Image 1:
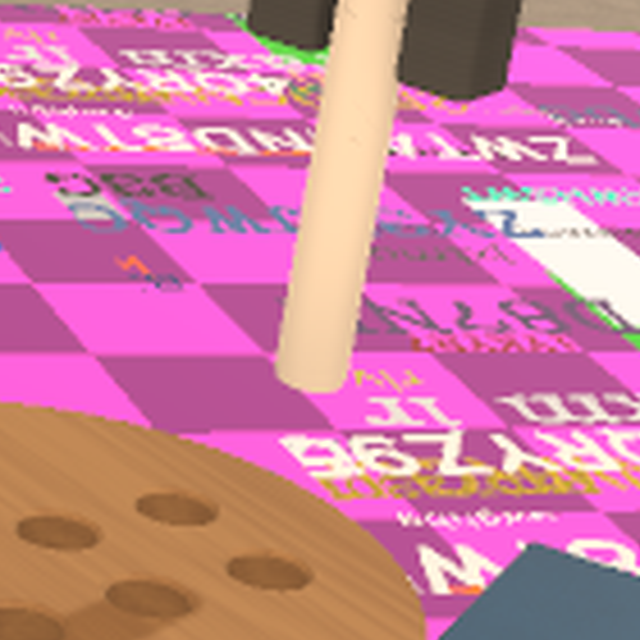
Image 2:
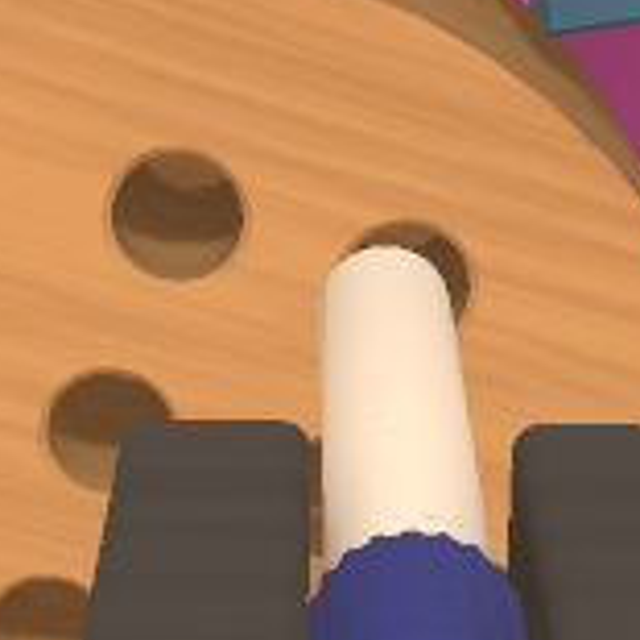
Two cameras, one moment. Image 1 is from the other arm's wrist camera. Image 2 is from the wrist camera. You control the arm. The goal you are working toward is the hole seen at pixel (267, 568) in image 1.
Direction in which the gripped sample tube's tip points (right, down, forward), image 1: [-0.16, 0.94, 0.31]
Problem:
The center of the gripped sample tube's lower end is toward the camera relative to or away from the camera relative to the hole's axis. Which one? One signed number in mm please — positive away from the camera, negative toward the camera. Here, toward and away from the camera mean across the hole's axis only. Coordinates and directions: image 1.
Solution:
5.8
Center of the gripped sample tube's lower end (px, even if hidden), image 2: [384, 304]
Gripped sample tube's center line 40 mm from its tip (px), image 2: [408, 569]
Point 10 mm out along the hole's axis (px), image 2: [409, 336]
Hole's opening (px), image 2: [404, 291]
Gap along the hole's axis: 20.6 mm
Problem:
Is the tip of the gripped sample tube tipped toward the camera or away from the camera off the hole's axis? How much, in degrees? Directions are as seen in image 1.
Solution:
Away, 1°
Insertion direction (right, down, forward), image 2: [0.01, -0.37, 0.93]
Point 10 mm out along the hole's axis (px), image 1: [282, 486]
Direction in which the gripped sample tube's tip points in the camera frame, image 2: [0.00, -0.39, 0.92]
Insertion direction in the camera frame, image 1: [-0.16, 0.94, 0.29]
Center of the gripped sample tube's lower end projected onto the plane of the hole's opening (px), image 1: [279, 548]
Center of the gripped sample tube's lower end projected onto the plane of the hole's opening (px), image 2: [377, 214]
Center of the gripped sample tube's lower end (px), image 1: [309, 379]
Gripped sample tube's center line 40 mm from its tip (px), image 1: [370, 33]
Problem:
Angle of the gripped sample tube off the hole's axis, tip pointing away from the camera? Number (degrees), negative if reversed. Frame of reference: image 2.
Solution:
-1
